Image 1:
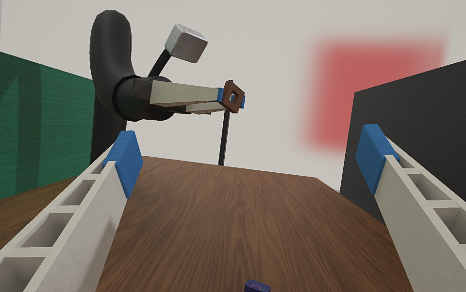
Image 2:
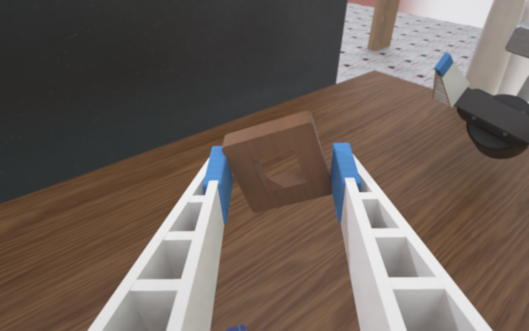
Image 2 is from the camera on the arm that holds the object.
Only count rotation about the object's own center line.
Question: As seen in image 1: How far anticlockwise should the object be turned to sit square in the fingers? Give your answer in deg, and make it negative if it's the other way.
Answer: +17
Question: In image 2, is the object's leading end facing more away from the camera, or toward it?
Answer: away
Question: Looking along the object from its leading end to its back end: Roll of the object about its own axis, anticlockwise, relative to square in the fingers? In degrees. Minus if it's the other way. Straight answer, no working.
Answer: -17
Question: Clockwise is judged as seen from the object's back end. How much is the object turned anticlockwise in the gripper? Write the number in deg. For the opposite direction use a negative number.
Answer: +17
